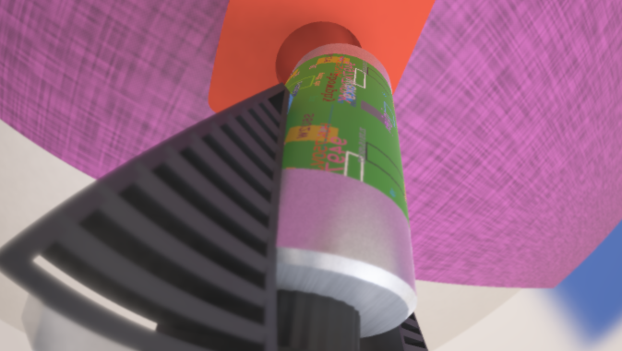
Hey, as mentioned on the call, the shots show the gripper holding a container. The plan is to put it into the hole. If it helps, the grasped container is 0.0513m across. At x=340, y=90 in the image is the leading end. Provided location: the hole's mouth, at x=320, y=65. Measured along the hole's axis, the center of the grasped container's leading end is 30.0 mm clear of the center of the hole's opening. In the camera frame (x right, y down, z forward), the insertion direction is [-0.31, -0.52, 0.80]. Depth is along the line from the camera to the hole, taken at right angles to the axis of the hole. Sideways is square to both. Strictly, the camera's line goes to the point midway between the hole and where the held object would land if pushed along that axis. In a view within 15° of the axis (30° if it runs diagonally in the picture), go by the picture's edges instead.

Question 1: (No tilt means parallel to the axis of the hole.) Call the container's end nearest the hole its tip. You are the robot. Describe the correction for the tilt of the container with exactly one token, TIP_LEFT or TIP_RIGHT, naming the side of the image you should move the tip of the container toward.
TIP_LEFT

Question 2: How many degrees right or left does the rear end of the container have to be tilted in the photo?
18° right.

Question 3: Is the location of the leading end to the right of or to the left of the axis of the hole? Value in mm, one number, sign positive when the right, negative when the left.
3

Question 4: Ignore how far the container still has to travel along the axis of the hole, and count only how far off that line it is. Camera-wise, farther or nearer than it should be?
Farther

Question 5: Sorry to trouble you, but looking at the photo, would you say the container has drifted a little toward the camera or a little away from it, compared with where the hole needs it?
away
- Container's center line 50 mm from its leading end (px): x=329, y=152
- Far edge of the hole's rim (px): x=340, y=99
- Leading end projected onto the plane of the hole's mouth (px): x=328, y=70
